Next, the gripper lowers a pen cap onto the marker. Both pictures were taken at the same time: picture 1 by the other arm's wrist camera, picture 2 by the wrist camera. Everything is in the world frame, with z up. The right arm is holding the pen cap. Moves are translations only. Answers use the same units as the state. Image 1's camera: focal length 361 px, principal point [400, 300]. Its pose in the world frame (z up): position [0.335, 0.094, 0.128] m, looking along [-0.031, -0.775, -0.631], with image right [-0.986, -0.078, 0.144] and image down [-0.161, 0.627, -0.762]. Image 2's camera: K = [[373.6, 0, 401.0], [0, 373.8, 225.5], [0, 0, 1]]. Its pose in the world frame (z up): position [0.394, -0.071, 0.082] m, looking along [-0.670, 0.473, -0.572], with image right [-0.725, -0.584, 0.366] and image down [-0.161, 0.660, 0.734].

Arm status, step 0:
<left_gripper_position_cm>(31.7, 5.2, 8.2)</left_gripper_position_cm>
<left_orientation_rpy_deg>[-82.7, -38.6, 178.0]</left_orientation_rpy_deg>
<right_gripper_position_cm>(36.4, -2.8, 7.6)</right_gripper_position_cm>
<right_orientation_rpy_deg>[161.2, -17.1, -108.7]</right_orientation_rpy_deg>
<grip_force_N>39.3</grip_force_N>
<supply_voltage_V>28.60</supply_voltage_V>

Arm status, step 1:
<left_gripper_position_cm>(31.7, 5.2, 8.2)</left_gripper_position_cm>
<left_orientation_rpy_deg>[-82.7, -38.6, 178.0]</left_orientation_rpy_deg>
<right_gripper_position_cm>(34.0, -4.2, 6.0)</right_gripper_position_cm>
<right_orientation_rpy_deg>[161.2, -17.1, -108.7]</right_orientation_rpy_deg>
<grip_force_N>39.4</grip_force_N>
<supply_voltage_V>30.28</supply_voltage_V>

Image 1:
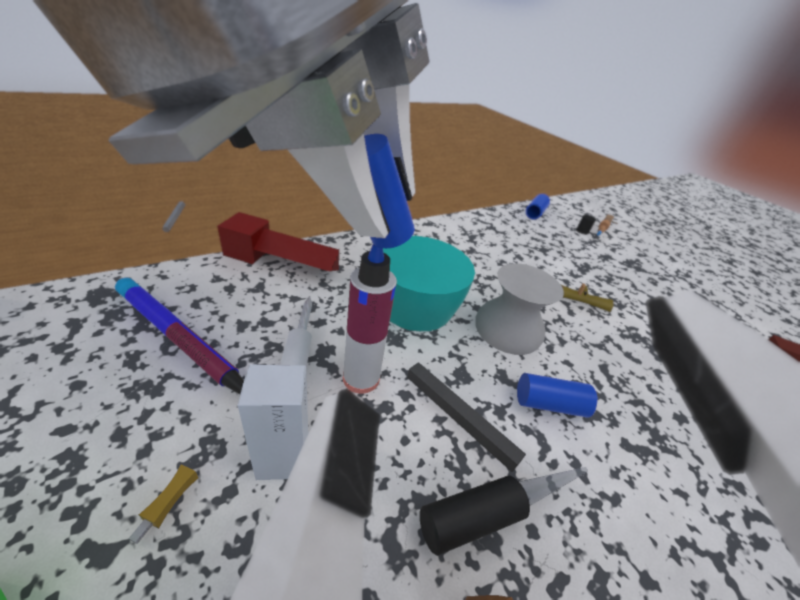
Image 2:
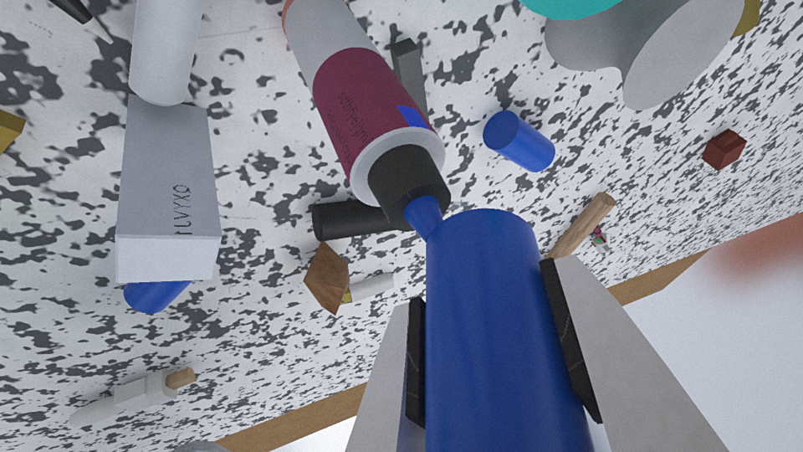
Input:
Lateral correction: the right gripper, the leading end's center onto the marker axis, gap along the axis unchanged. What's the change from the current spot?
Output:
(0.6, 0.3, 0.0)

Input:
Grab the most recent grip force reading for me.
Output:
39.4 N
